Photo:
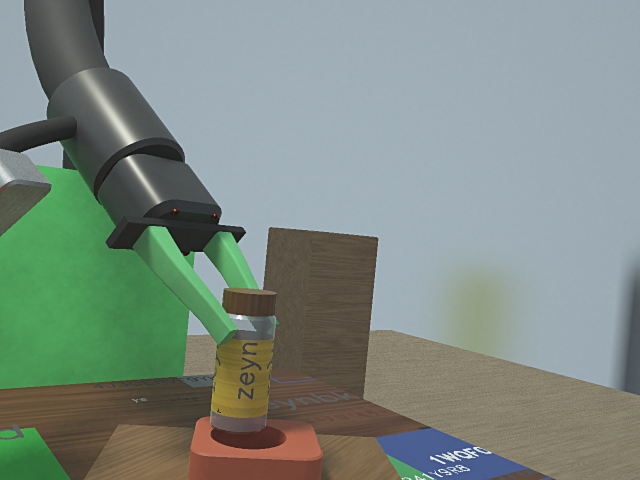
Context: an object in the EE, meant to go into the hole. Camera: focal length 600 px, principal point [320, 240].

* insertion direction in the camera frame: [-0.09, 1.00, 0.01]
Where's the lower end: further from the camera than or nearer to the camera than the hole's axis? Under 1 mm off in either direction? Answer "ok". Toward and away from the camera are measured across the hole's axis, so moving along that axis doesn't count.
further
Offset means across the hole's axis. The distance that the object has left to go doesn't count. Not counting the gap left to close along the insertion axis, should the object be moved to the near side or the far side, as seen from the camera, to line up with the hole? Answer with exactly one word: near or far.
near
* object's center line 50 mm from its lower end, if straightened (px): [246, 337]
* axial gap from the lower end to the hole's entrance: 0.2 mm
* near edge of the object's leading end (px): [236, 434]
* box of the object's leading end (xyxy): [213, 418, 262, 434]
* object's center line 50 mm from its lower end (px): [246, 337]
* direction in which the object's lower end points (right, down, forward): [-0.09, 1.00, 0.01]
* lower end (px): [237, 426]
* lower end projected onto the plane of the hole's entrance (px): [237, 426]
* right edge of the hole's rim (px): [286, 437]
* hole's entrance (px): [248, 435]
